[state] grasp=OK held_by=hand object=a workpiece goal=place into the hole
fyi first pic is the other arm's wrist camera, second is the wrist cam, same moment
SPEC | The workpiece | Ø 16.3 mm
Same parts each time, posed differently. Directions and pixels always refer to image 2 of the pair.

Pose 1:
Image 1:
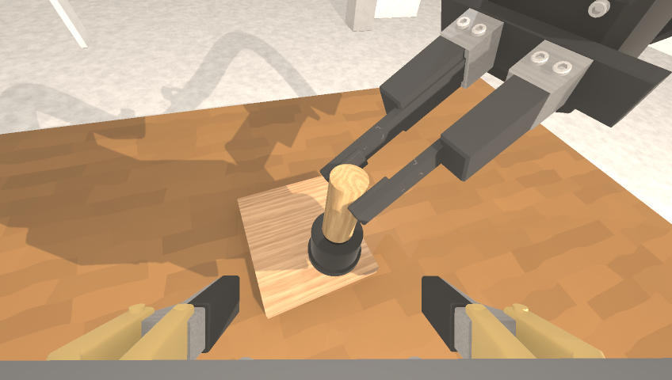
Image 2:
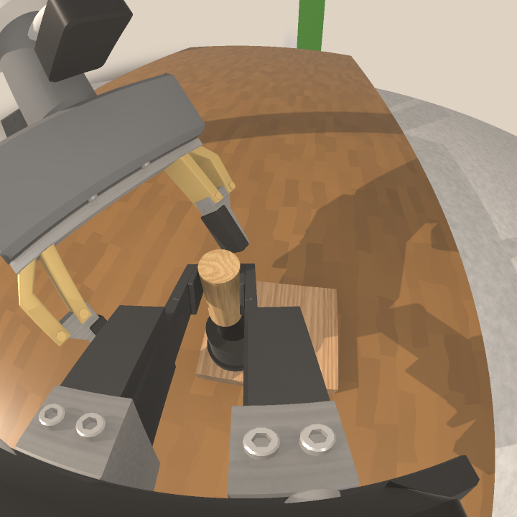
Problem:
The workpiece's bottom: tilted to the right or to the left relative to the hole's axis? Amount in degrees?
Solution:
0°

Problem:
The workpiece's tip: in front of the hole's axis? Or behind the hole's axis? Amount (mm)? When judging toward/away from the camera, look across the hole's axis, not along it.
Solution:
behind, 3 mm

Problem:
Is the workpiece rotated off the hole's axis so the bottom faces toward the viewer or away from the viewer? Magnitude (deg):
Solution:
away, 3°

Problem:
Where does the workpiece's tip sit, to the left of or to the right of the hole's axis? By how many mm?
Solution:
left, 3 mm

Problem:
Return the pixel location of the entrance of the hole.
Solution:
[233, 326]

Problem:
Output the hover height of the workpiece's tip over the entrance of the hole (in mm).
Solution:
10 mm

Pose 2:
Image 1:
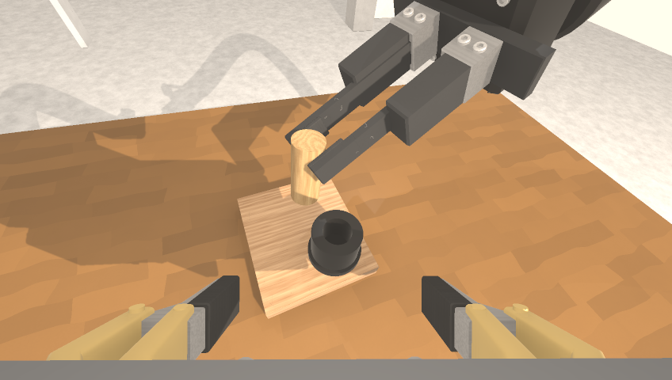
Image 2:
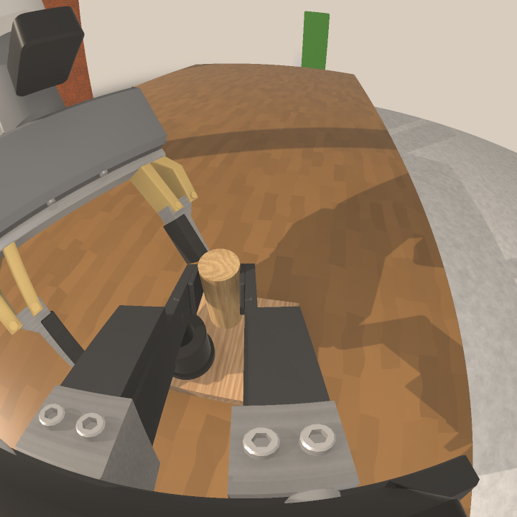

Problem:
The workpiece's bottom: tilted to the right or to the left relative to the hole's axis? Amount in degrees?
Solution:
right, 1°

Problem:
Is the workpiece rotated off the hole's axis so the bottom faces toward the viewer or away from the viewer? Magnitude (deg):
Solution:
away, 4°

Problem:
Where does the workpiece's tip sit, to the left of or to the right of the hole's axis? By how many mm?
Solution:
right, 26 mm

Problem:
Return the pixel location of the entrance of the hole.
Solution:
[178, 333]

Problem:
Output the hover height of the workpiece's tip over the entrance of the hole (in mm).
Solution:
10 mm

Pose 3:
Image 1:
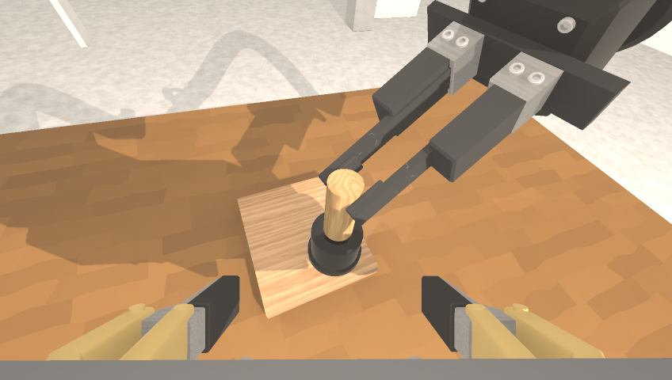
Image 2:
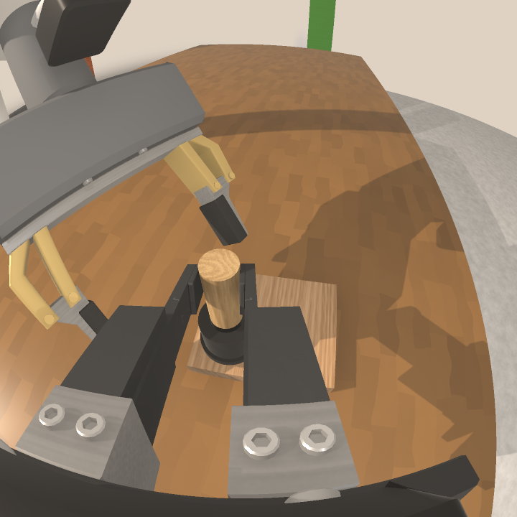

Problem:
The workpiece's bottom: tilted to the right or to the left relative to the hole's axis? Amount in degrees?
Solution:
0°

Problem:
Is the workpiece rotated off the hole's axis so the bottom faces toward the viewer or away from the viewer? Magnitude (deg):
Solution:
0°

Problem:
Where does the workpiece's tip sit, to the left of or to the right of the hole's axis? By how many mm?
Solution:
0 mm

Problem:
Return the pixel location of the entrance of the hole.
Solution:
[226, 317]

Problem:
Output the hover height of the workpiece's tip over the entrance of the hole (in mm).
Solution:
4 mm

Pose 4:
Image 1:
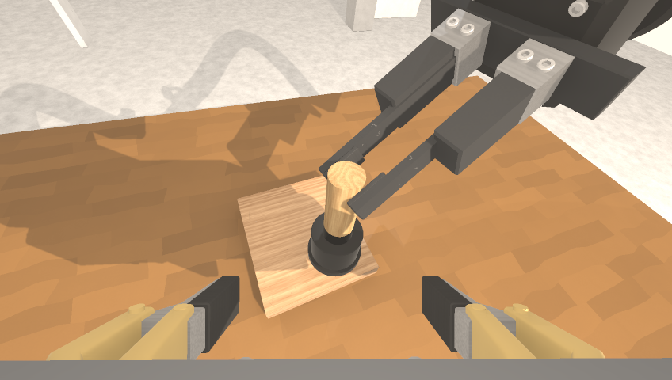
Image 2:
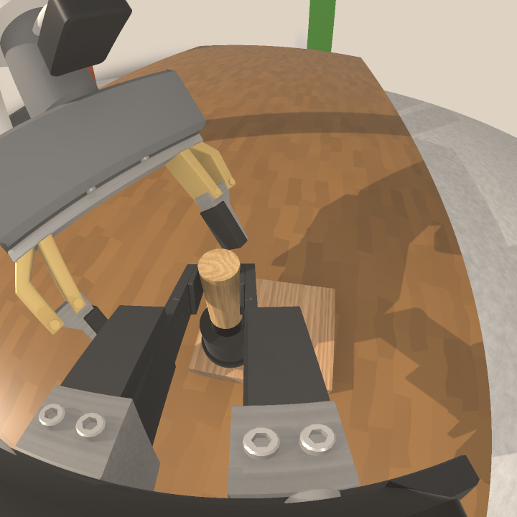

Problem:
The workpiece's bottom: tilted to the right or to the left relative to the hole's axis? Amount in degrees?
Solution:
0°

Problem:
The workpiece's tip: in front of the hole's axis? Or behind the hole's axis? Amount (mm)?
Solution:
0 mm

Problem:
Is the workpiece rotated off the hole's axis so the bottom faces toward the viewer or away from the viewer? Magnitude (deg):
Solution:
0°

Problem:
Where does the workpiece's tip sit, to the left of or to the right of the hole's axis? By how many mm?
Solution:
0 mm

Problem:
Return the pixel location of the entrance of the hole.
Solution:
[227, 322]

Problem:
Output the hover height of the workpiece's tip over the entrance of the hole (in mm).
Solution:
9 mm

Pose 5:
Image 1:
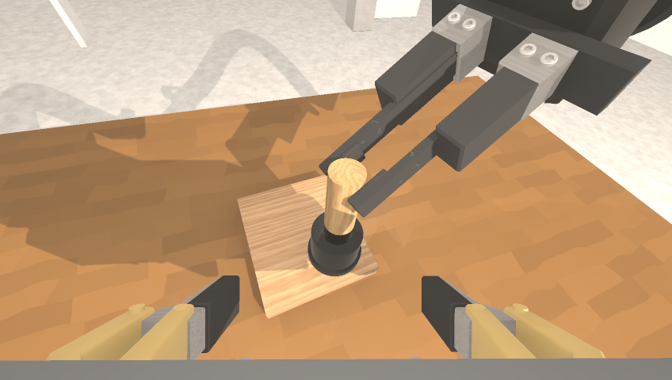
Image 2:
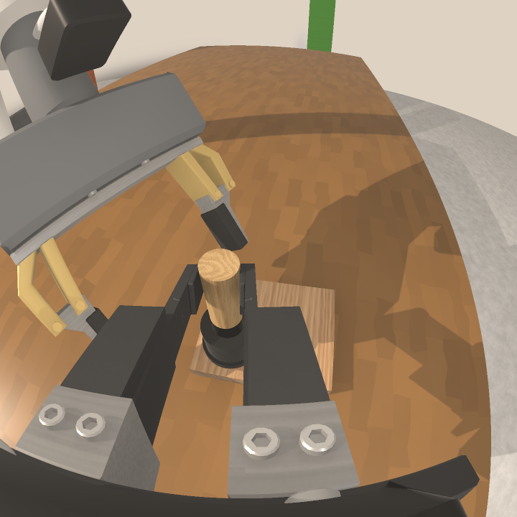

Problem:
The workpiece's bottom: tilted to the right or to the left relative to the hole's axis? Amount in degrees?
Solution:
0°

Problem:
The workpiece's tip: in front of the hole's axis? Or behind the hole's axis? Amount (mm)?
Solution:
0 mm

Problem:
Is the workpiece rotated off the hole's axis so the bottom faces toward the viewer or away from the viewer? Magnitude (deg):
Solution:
0°

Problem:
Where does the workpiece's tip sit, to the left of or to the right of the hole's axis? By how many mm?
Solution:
0 mm

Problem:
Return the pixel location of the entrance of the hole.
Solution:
[227, 323]

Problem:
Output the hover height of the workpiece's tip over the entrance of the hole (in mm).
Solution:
10 mm
